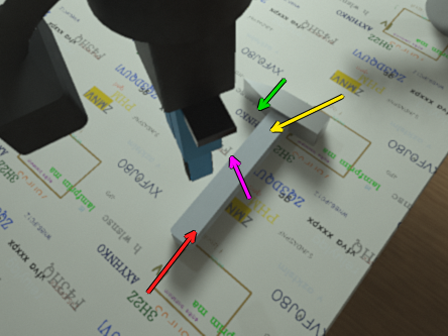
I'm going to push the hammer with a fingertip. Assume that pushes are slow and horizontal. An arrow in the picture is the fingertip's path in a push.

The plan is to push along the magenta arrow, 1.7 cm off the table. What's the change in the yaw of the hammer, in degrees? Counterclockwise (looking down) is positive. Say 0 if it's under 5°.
-20
